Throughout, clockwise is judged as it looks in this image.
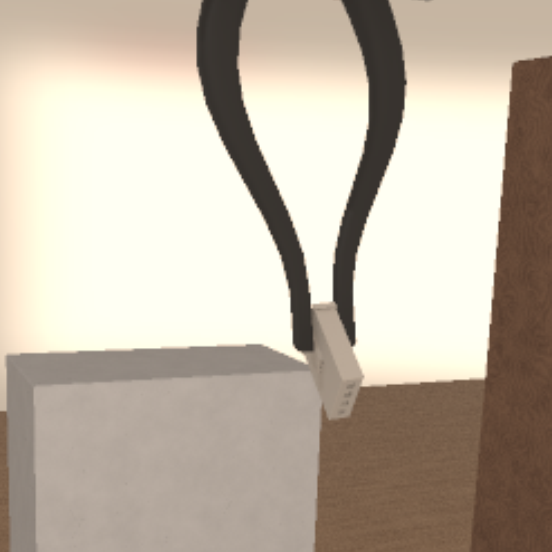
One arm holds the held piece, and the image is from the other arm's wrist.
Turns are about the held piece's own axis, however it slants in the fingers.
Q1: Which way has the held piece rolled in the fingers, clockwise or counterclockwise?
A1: counterclockwise
